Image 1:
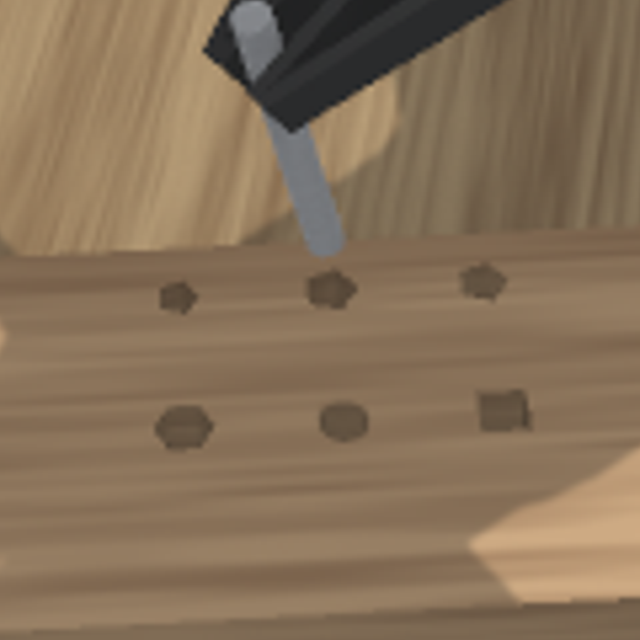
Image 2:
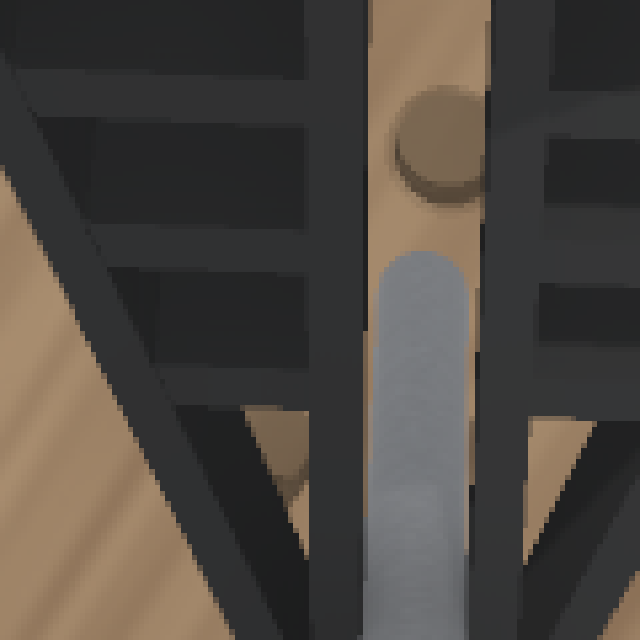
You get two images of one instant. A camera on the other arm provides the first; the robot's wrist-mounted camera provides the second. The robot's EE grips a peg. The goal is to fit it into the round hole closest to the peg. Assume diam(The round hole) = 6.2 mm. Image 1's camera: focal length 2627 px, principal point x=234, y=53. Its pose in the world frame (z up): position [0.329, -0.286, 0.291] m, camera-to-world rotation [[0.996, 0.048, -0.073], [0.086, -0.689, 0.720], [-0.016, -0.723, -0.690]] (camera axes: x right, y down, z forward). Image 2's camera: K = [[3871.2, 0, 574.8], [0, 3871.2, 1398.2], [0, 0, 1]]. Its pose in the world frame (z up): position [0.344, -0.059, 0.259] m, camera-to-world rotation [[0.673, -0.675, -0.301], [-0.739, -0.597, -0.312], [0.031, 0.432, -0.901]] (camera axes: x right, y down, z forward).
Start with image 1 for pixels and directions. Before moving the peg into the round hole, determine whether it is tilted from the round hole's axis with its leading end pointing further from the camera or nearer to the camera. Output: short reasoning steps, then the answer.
Leading end at x=325, y=241
30 mm back along its center line: x=274, y=87
If it were straight, that would be at x=328, y=54
The difference has a component of 27.8 px nearer to the camera
At about 6.45 px/mm, that's 27.8 / 6.45 = 4.3 mm
Its back end leans asin(4.3 / 30) = 8° that way, so its leading end points further from the camera
=> further
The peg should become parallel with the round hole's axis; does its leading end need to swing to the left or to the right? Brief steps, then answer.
Leading end at x=325, y=241
30 mm back along its center line: x=274, y=87
If it were straight, that would be at x=328, y=54
The difference has a component of 52.5 px to the left
At about 9.27 px/mm, that's 52.5 / 9.27 = 5.7 mm
Its back end leans asin(5.7 / 30) = 11° that way, so its leading end points to the right
=> left
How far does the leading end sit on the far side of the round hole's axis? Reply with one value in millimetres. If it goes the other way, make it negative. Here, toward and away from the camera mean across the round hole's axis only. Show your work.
Leading end at x=325, y=241, round hole at x=344, y=419
Gap along the axis ≈ 33.3 mm
Pushed straight in, it lands at x=323, y=420
Its miss has a component of 2.2 px nearer to the camera
Scale that way ≈ 6.33 px/mm
Offset = 2.2 / 6.33 = 0.3 mm
=> -0.3
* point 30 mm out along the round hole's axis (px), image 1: x=347, y=258
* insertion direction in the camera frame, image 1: [0.02, 0.72, 0.69]
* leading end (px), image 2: x=422, y=294
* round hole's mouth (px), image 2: x=448, y=151
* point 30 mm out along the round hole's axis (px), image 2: x=449, y=237
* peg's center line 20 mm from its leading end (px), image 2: x=418, y=478
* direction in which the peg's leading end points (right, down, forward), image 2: [-0.02, -0.63, 0.77]
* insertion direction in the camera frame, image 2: [-0.03, -0.43, 0.90]
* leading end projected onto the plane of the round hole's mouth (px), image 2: x=425, y=191
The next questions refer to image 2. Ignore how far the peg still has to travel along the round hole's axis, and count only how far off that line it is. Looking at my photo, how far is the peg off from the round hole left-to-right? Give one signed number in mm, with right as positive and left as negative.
-1.4 mm
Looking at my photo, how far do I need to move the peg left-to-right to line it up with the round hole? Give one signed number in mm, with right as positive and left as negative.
+1.4 mm
